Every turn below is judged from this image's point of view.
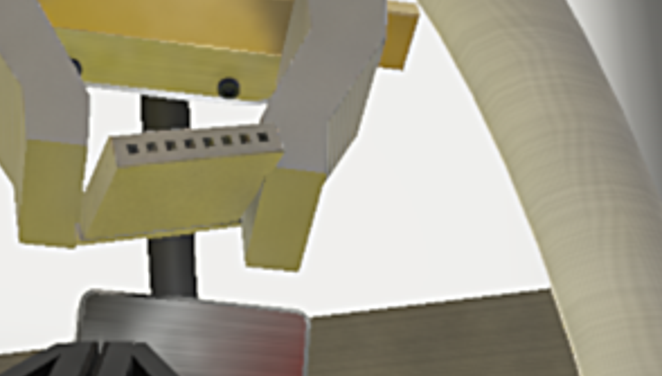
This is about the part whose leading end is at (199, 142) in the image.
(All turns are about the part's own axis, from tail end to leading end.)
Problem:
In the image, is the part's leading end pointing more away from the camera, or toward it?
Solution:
toward

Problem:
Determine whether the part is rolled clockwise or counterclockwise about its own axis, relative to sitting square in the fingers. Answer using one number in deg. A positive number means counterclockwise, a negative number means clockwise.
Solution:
18
